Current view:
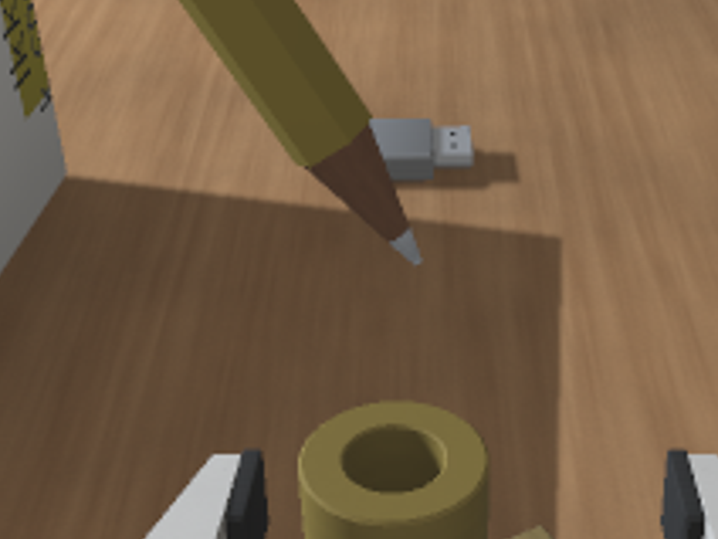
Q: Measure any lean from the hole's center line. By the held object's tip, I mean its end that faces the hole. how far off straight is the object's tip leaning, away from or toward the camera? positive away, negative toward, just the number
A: -10°

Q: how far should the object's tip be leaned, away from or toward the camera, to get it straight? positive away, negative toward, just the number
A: +10°

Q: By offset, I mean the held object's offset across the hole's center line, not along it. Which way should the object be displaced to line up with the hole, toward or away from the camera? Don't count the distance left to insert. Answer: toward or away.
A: toward

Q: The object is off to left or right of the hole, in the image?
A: Right

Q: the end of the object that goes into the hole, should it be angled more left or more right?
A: left
